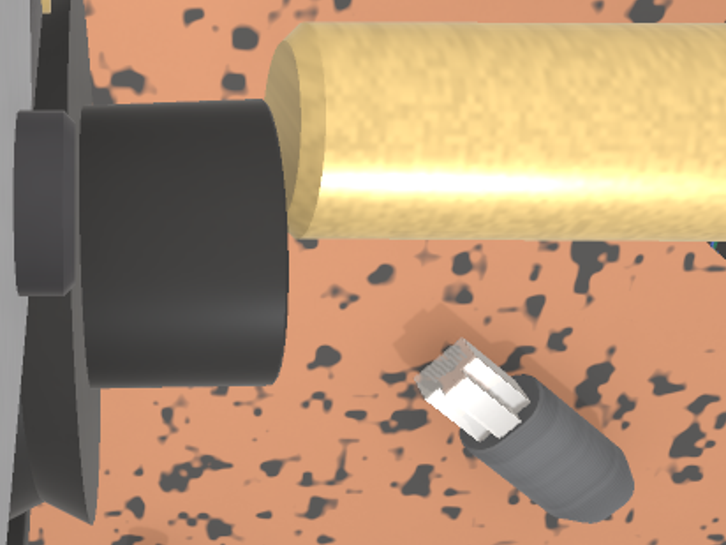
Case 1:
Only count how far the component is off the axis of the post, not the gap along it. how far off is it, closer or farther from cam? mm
closer, 11.3 mm
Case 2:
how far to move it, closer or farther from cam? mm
farther, 11.3 mm
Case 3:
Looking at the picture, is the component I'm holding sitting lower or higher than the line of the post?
lower
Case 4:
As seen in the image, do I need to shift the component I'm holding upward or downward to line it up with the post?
upward
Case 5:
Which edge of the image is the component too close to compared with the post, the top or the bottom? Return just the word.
bottom
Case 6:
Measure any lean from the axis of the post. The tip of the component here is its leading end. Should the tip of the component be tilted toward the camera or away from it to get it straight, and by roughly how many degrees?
Away from the camera, 3°
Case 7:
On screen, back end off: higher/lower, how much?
Lower, 2°
